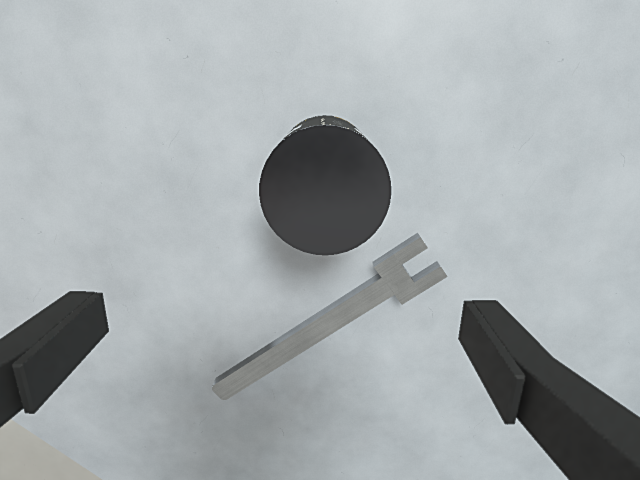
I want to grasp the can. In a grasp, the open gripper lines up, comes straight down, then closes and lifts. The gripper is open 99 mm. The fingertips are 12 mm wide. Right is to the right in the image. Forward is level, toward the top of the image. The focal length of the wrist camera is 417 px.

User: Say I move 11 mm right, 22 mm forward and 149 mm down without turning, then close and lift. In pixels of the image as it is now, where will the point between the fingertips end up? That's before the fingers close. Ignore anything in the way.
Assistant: [323, 158]

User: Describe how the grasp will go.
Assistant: It's held firmly, and lifts cleanly.

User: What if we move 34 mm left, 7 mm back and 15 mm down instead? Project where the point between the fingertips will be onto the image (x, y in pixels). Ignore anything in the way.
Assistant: [183, 310]

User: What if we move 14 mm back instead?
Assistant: [284, 359]

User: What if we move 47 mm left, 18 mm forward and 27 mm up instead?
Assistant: [40, 303]
